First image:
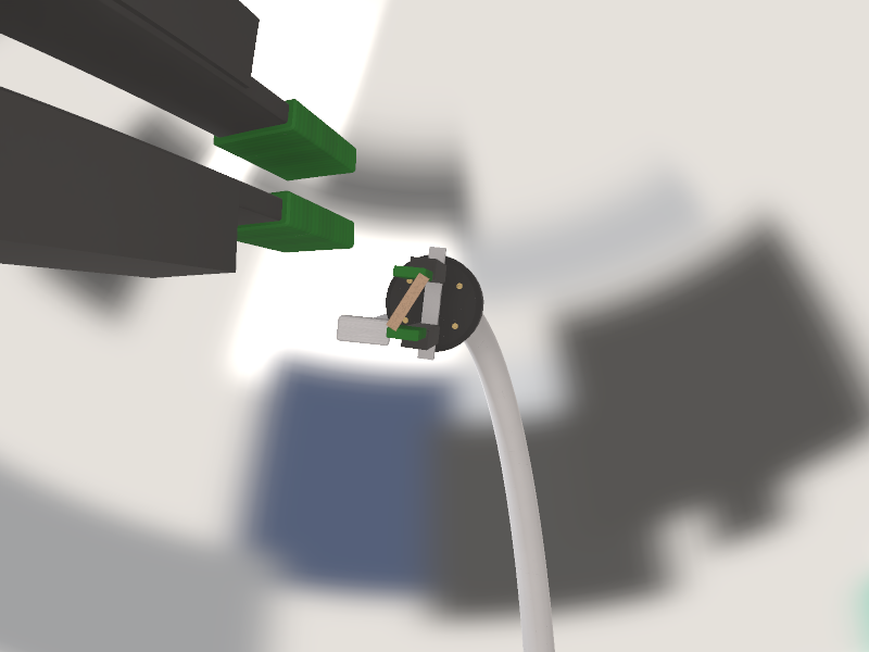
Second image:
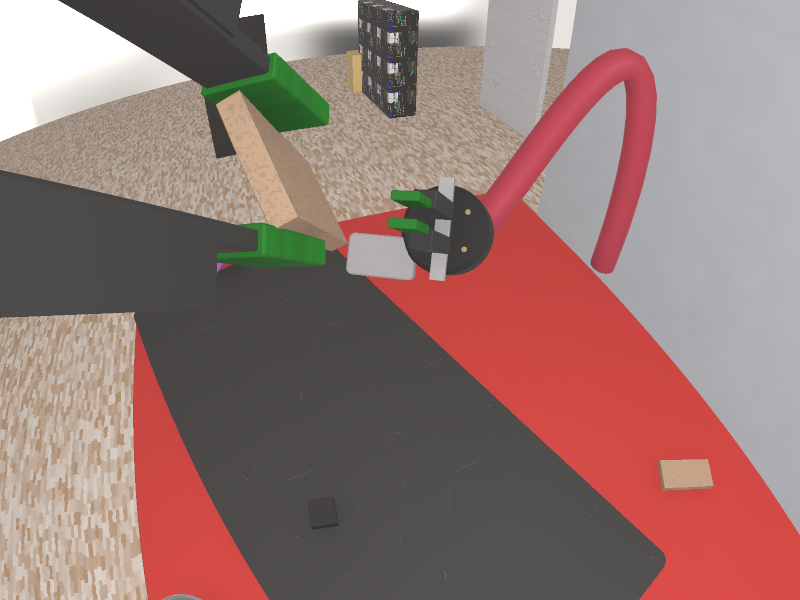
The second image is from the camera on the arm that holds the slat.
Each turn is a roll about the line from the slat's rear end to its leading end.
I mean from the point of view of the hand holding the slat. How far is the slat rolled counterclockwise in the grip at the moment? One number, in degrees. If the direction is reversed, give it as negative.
26
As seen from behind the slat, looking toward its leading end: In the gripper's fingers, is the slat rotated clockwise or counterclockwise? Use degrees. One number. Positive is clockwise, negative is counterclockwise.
-26
